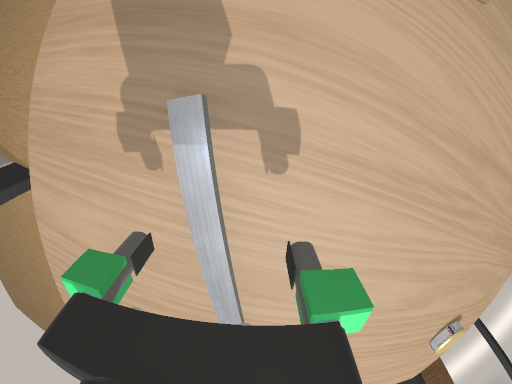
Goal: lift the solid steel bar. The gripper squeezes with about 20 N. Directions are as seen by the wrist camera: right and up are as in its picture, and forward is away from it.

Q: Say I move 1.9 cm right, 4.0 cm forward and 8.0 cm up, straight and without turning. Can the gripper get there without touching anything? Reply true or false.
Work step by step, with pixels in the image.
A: Path of the gripper's tip: (216, 247) to (254, 119)
Height above the table: 5.1 cm to -1.3 cm
After 5.5 cm, a finger hits the solid steel bar at (174, 155).
Answer: false
